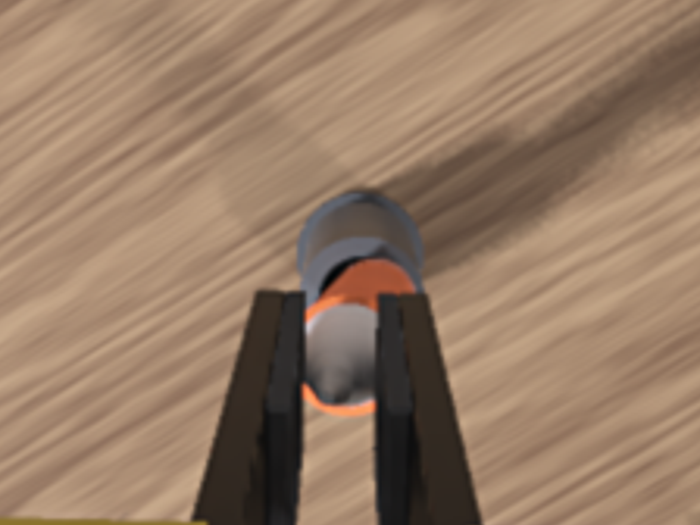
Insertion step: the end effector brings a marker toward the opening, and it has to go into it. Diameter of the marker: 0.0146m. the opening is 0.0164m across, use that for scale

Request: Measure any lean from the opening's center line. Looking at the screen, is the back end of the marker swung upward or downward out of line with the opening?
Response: upward
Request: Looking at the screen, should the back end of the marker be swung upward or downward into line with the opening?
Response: downward
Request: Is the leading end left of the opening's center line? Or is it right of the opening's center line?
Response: Right
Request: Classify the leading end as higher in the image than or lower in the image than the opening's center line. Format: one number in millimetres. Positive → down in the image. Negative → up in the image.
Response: -0.7
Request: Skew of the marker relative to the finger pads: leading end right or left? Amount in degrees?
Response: Right, 4°
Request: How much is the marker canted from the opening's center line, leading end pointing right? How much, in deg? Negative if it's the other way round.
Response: 4
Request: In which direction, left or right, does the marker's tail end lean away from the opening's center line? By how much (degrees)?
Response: Left, 4°
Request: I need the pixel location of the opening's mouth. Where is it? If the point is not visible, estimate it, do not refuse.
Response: (361, 299)
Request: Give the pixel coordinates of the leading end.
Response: (376, 298)
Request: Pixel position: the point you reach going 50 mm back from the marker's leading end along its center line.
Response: (362, 326)
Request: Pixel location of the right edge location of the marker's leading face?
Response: (410, 298)
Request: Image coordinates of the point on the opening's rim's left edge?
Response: (317, 298)
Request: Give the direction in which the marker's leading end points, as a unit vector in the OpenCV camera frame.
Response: [0.07, -0.04, 1.00]
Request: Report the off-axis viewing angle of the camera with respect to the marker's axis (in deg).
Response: 5°
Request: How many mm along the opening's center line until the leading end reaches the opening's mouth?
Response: Hard to tell when looking along the axis: roughly 0 to 6 mm. A side view would help.
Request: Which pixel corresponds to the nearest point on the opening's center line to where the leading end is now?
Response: (362, 302)
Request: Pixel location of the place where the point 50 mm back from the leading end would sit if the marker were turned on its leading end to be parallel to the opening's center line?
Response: (383, 375)
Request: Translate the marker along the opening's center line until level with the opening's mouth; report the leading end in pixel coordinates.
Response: (376, 295)
